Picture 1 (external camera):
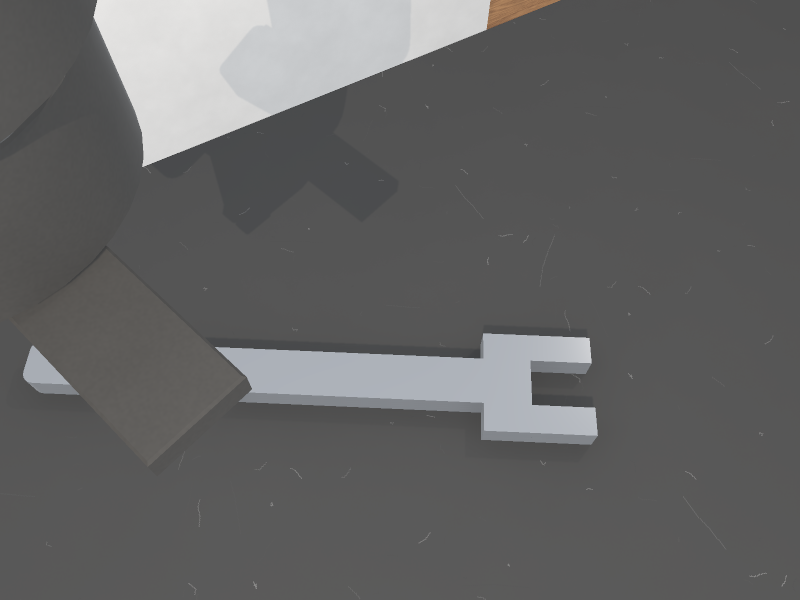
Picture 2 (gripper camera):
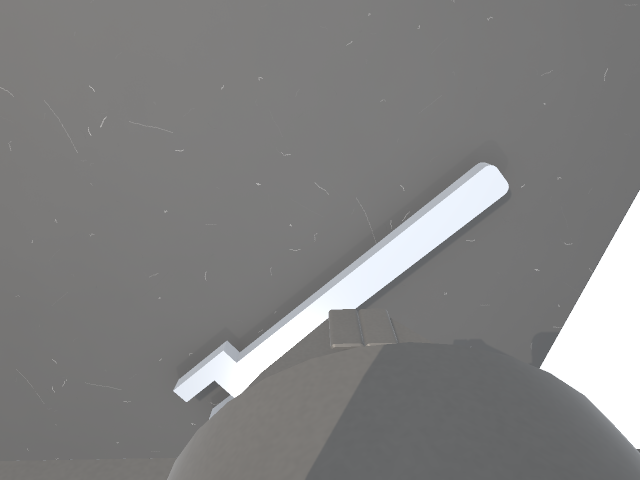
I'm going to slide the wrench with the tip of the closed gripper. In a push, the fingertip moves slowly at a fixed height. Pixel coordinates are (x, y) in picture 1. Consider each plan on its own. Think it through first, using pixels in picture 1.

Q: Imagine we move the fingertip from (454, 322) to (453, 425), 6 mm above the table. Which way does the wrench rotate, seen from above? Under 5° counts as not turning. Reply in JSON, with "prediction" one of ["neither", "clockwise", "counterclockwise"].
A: Center of mass: (335, 379)
Looking along the push, its line passes 51 mm left of the center of mass.
Pushing on the left turns it clockwise.
Answer: {"prediction": "clockwise"}

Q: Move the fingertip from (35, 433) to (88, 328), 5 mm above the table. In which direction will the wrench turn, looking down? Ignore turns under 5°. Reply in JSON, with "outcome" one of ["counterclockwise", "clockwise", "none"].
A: Center of mass: (335, 379)
Looking along the push, its line passes 113 mm left of the center of mass.
Pushing on the left turns it clockwise.
Answer: {"outcome": "clockwise"}
